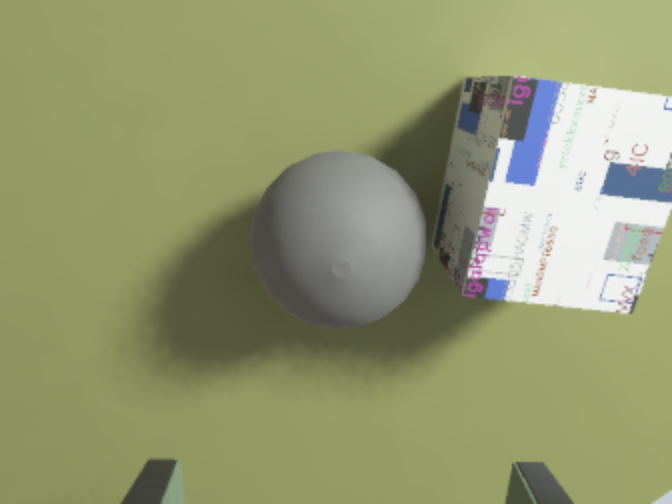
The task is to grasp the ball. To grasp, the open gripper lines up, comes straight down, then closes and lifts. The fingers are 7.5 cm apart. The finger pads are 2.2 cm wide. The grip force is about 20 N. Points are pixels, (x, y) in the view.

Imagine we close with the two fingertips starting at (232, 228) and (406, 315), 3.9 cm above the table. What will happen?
It's held firmly, and lifts cleanly.
